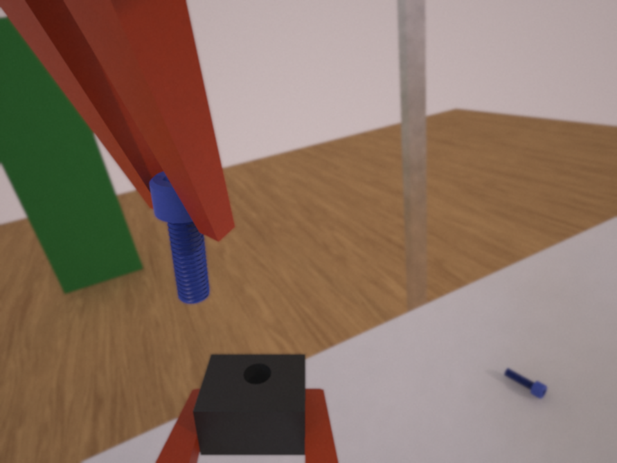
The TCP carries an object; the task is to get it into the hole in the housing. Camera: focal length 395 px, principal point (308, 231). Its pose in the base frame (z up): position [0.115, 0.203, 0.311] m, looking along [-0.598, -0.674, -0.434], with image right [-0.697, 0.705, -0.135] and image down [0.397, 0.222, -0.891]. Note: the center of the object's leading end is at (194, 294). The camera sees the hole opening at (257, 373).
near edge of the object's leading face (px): (194, 304)
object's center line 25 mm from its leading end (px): (183, 206)
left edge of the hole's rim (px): (243, 376)
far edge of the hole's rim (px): (255, 363)
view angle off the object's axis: 52.2°
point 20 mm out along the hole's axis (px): (253, 322)
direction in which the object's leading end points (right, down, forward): [-0.04, 0.87, 0.49]
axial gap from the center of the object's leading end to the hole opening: 36.2 mm
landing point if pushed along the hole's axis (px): (209, 397)
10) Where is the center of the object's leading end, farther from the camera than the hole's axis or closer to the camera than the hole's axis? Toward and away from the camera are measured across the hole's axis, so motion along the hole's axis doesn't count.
closer
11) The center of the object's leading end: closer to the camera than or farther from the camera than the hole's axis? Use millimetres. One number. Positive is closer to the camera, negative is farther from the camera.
5.8
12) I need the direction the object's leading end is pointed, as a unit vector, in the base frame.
[0.08, -0.17, -0.98]
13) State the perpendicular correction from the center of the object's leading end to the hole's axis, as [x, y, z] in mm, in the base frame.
[-15.7, 2.6, -1.9]
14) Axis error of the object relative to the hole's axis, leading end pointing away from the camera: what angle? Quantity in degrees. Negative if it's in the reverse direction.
4.8
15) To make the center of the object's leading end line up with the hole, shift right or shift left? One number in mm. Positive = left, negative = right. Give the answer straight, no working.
-14.9
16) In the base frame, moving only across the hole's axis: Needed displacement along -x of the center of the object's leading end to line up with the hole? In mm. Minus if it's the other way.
15.7
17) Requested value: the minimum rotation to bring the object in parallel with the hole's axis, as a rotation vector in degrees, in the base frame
[5, -1, 1]
